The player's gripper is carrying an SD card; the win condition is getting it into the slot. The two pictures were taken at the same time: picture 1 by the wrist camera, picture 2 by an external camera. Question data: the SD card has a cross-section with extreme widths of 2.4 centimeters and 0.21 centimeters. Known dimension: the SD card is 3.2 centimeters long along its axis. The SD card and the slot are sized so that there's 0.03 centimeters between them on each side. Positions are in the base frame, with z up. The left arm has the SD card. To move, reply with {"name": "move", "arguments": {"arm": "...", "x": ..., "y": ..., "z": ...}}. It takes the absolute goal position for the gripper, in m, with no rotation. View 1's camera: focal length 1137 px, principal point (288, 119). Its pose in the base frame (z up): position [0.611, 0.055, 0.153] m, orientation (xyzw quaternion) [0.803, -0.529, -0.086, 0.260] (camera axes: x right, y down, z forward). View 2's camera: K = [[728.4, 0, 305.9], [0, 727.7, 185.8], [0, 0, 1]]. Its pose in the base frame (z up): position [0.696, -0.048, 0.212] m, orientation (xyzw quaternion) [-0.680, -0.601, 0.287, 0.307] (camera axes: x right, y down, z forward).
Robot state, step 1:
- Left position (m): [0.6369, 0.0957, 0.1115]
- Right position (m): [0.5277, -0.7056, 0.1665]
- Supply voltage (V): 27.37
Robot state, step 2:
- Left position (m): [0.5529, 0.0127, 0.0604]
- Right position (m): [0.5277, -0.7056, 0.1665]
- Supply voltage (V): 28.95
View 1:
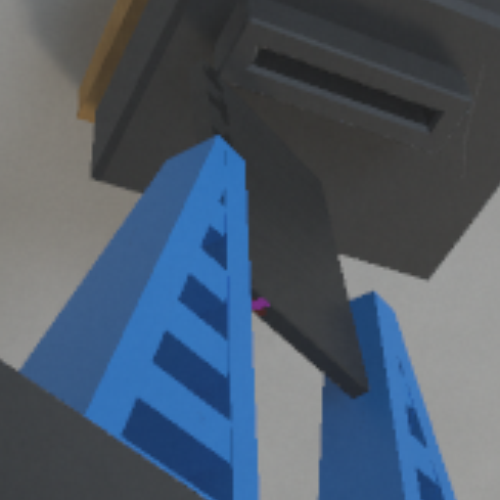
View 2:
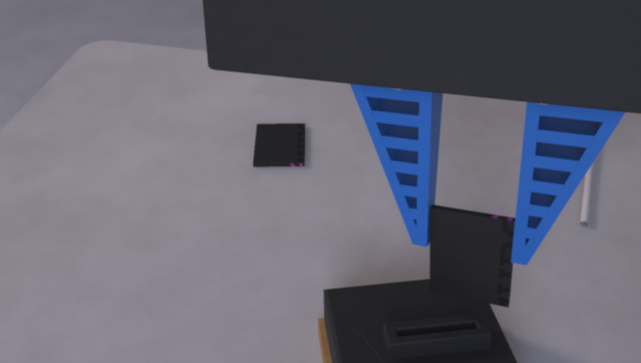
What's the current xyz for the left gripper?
[0.5529, 0.0127, 0.0604]
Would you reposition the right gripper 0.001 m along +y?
{"name": "move", "arguments": {"arm": "right", "x": 0.5277, "y": -0.7046, "z": 0.1665}}
